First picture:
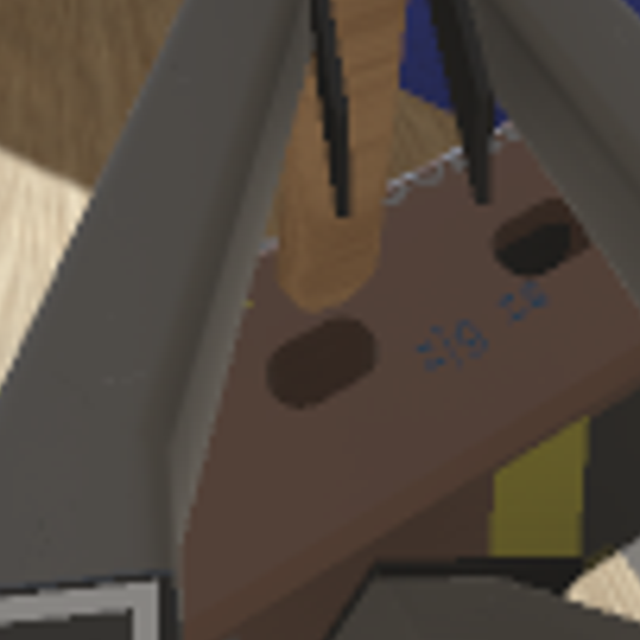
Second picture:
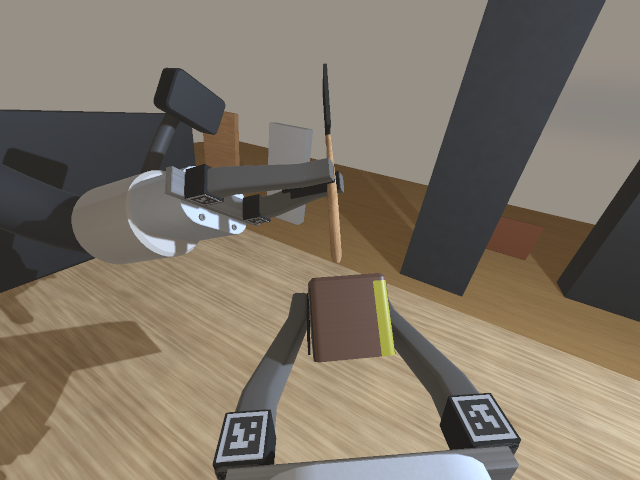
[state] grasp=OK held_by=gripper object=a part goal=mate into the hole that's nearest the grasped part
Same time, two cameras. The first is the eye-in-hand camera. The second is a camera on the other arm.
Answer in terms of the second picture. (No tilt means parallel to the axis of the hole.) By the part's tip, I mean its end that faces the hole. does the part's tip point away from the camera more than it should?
yes
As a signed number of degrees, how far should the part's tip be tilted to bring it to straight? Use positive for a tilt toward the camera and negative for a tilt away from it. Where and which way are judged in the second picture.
+7°
